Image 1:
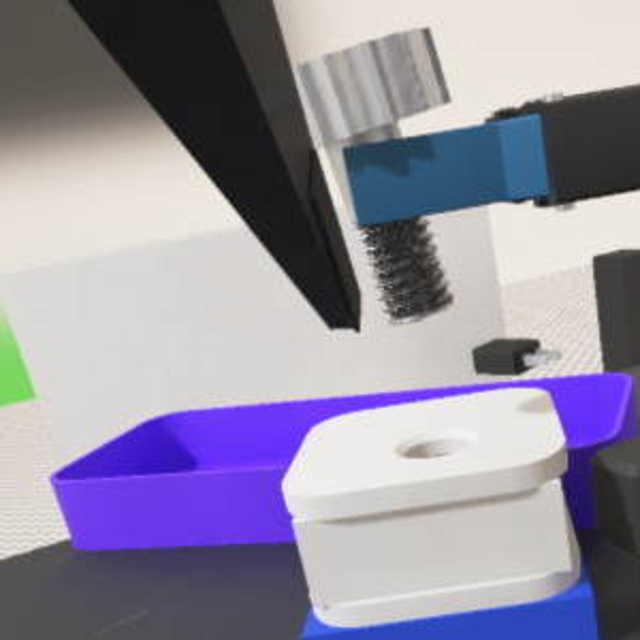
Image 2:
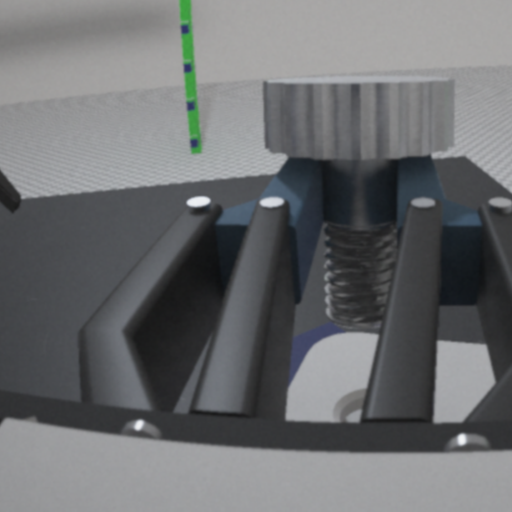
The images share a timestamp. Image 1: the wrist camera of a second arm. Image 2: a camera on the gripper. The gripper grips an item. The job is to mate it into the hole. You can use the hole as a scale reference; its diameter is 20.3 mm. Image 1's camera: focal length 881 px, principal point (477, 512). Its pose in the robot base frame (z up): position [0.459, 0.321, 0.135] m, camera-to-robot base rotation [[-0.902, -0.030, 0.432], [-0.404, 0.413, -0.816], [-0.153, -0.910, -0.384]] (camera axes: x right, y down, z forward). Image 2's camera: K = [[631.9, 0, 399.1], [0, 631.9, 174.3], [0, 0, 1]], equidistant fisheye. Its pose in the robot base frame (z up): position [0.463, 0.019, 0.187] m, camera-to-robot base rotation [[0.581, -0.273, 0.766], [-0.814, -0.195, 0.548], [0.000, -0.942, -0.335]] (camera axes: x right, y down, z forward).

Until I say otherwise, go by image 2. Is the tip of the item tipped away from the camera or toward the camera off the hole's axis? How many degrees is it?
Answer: toward, 9°
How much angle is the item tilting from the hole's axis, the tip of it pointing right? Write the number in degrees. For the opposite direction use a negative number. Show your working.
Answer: Tip at (362, 315)
50 mm back along its center line: (359, 131)
If it were straight, that would be at (357, 137)
The difference has a component of 1.4 px right
At about 4.05 px/mm, that's 1.4 / 4.05 = 0.3 mm
Its tail end leans asin(0.3 / 50) = 0° that way
=> 0
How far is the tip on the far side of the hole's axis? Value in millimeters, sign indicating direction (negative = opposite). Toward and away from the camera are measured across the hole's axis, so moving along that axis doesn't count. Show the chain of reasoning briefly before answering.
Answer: Image 2: tip at (362, 315), hole at (372, 412)
Image 1: tip at (421, 313), hole at (436, 443)
Let g be the gap along the axis, d the offset away from image 2's camera, and s the offset to the right in image 2
s ≈ -1.9 mm
In image 2 it looks 26.5 mm out along the axis: 0.75 g + 0.66 d = 26.5
In image 1 it looks 2.5 mm across the axis (right is positive): -0.99 d - 0.16 s = 2.5
Solving: g = 37.3 mm, d = -2.2 mm
=> -2.2
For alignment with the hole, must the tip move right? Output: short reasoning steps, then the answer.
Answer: Tip at (362, 315), hole at (372, 412)
Gap along the axis ≈ 37.1 mm
Pushed straight in, it lands at (366, 416)
Its miss has a component of 6.4 px left
Scale that way ≈ 3.3 px/mm
Offset = 6.4 / 3.3 = 1.9 mm
=> yes
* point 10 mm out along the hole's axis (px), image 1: (430, 410)
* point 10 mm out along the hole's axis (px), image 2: (371, 387)
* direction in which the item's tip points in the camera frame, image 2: [0.00, 0.98, 0.19]
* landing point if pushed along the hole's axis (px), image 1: (445, 443)
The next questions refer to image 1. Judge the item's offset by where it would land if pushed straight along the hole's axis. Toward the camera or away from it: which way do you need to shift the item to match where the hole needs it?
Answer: Away
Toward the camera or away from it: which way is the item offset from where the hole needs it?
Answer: Toward
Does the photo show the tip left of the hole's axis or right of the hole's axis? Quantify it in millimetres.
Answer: right, 2.5 mm
